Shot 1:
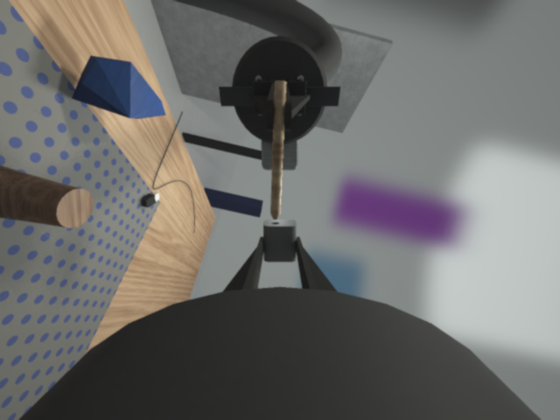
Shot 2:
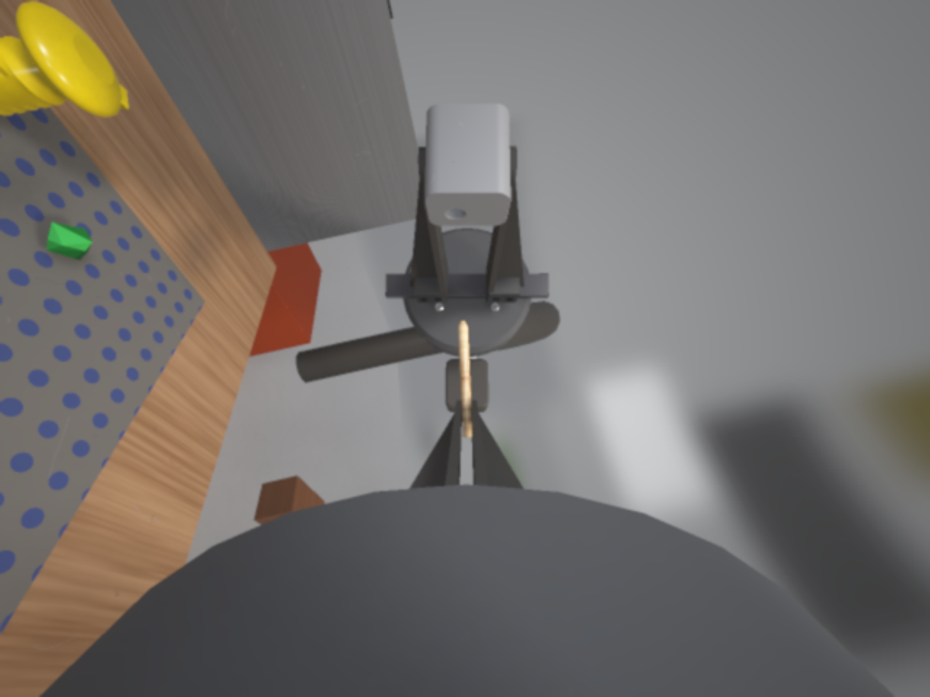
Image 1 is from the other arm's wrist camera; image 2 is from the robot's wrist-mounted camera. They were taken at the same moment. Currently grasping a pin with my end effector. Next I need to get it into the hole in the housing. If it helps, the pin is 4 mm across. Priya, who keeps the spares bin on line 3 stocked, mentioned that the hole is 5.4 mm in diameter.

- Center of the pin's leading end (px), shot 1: [275, 219]
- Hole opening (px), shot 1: [275, 223]
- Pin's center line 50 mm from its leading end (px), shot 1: [280, 83]
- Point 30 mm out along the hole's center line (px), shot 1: [274, 179]
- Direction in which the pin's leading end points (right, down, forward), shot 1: [-0.04, 0.96, 0.27]
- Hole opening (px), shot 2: [455, 214]
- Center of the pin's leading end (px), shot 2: [462, 321]
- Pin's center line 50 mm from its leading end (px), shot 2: [467, 435]
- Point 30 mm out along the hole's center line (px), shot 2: [455, 316]
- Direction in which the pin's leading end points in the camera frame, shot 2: [-0.04, -1.00, 0.08]
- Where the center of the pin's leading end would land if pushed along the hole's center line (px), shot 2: [462, 282]
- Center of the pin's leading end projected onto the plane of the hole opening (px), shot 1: [275, 259]
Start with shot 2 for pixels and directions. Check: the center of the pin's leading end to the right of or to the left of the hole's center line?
Right
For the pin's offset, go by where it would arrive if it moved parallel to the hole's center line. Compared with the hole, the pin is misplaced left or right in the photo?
Right
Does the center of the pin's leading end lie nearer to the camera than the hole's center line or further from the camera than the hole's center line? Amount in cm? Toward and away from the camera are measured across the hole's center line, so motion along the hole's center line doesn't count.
Further, 5.94 cm
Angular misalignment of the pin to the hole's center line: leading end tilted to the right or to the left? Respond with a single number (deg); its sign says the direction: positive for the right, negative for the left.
-3
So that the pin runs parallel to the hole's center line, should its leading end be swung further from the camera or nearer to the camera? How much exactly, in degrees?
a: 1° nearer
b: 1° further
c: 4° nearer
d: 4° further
d
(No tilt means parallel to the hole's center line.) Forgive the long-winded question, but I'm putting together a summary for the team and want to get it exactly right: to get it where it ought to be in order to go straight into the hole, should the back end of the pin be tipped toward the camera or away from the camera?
Toward
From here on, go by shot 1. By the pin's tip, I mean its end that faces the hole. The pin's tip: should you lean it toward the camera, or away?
toward
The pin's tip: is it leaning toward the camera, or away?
away
